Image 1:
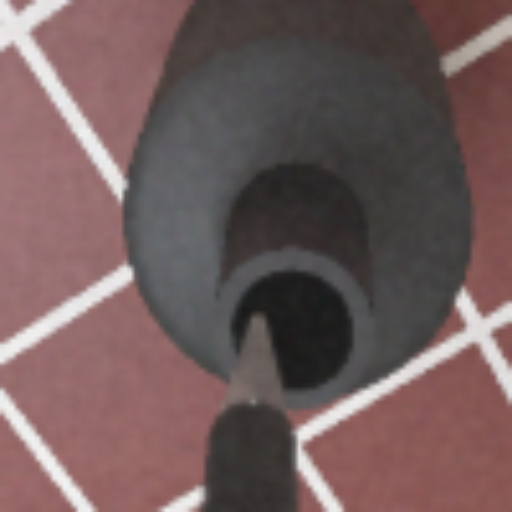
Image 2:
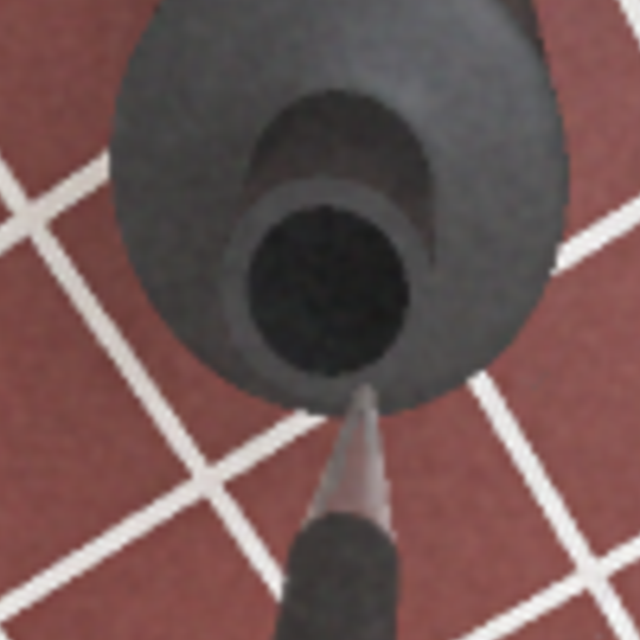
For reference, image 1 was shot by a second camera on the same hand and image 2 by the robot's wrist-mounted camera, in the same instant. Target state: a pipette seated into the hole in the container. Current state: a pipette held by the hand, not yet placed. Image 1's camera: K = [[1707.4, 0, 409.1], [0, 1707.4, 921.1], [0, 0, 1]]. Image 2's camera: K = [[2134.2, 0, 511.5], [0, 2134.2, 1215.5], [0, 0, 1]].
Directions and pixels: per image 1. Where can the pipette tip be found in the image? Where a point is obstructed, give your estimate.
[258, 321]
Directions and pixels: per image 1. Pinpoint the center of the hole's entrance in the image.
[292, 332]
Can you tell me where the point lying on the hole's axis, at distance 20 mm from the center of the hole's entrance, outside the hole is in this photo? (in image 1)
[289, 389]
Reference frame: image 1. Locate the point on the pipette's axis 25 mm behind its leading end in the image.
[255, 391]
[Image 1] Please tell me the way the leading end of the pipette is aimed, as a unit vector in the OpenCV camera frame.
[-0.06, -0.59, 0.80]
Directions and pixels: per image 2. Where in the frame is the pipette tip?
[365, 393]
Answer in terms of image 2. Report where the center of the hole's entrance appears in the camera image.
[327, 293]
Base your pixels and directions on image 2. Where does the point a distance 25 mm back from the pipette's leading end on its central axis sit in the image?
[353, 492]
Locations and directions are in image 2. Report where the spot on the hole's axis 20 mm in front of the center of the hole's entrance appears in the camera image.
[320, 353]
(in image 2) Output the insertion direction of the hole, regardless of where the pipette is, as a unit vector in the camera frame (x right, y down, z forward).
[-0.03, -0.62, 0.79]
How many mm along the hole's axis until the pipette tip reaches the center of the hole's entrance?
12.7 mm
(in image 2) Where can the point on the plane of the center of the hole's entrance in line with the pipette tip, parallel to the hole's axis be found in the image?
[367, 353]
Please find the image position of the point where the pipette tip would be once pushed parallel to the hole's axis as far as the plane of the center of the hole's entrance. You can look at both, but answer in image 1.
[262, 287]
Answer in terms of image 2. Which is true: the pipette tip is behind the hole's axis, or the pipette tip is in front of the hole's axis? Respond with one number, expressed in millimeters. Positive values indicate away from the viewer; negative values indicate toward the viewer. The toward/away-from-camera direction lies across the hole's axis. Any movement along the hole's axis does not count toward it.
5.2
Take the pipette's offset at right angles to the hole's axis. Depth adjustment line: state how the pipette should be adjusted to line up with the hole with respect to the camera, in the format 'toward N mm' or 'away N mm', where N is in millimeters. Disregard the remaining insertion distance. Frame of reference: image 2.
toward 5.2 mm
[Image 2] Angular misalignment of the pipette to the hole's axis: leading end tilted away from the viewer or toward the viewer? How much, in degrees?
2° toward
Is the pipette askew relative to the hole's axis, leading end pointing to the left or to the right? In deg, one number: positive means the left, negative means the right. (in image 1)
1
